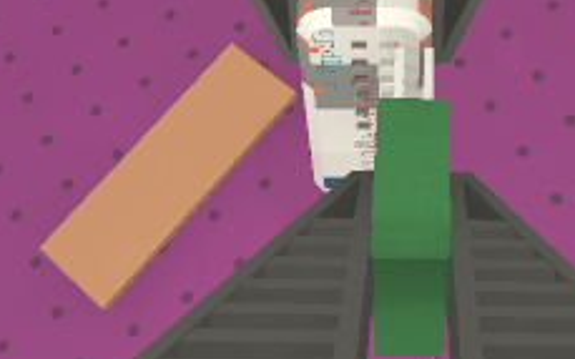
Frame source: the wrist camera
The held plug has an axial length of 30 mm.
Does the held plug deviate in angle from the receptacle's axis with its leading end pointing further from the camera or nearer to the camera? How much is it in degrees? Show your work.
If it were straight, the held plug would be seen about 55° from end-on
It's seen about 50° from end-on
Its rear end leans 55 - 50 = 5° nearer to the camera, so its leading end points further from the camera
=> further, 5°
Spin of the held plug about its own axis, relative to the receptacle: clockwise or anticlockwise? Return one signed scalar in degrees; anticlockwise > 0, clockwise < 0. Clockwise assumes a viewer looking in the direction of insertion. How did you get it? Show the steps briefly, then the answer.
Across its leading end, its midline runs from x=395, y=96 to x=431, y=97
Matched to the receptacle, that would run from x=395, y=96 to x=431, y=97
So it's rolled about 0°
=> 0
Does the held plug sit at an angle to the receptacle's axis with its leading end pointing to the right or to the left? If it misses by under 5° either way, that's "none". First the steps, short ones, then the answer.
Leading end at x=413, y=96
20 mm back along its center line: x=410, y=233
If it were straight, that would be at x=415, y=240
The difference has a component of 4.8 px to the left
At about 8.8 px/mm, that's 4.8 / 8.8 = 0.5 mm
Its rear end leans asin(0.5 / 20) = 1° that way, so its leading end points to the right
=> none
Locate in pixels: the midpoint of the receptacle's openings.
x=375, y=88
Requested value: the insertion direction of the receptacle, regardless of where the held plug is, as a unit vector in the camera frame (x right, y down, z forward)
[-0.02, -0.78, 0.63]
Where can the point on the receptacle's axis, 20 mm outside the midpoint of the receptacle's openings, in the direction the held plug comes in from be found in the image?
x=373, y=231
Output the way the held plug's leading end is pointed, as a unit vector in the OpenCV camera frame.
[0.00, -0.72, 0.69]
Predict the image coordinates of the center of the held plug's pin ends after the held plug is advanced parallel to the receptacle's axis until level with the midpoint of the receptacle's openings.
x=413, y=89
